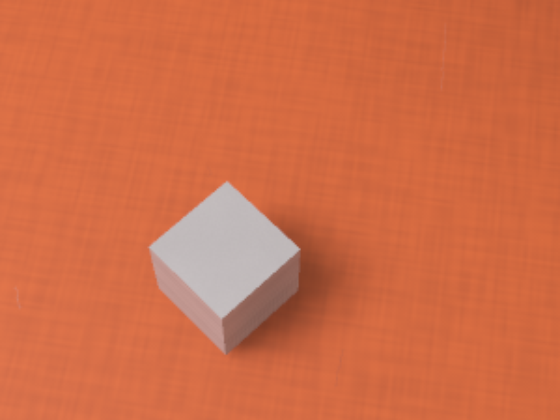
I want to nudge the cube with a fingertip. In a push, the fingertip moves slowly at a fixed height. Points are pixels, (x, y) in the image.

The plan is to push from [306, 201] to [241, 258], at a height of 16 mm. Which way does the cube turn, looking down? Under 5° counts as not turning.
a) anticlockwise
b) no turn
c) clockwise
b
